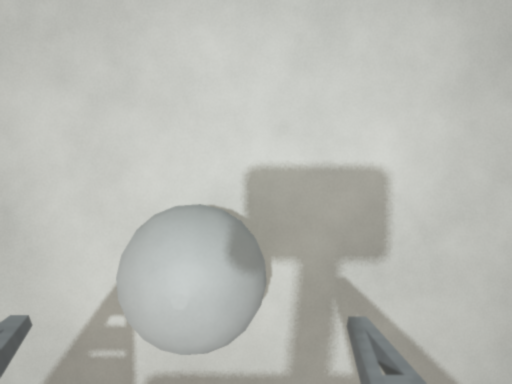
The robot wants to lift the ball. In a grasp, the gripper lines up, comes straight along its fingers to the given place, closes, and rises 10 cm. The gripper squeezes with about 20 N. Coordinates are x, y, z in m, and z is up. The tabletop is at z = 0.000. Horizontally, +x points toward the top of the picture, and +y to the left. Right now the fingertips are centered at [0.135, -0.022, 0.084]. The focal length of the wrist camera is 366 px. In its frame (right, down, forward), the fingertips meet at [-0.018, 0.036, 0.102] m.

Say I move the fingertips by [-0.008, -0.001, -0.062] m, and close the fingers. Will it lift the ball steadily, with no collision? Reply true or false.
true

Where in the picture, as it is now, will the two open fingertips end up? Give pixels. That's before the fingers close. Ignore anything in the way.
[117, 282] and [314, 283]
